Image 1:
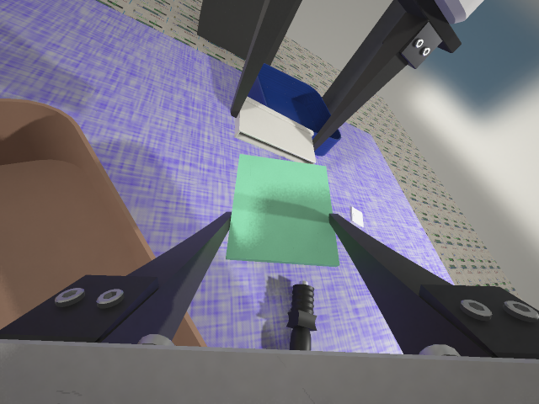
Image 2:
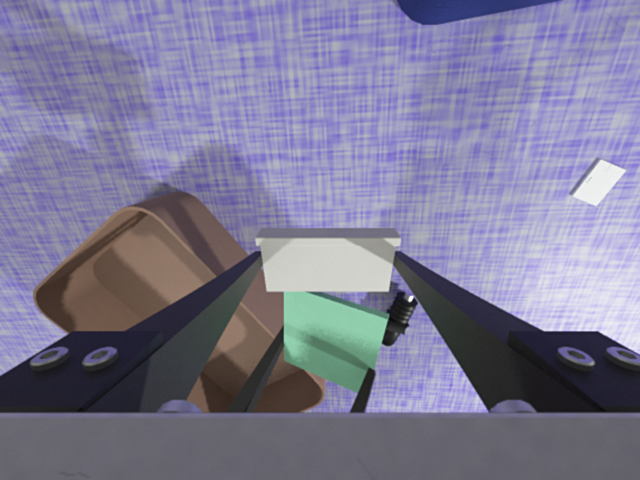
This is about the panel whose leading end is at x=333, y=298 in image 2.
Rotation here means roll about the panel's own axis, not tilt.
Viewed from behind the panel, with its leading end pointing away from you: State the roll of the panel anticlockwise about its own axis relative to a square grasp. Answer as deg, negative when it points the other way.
-11
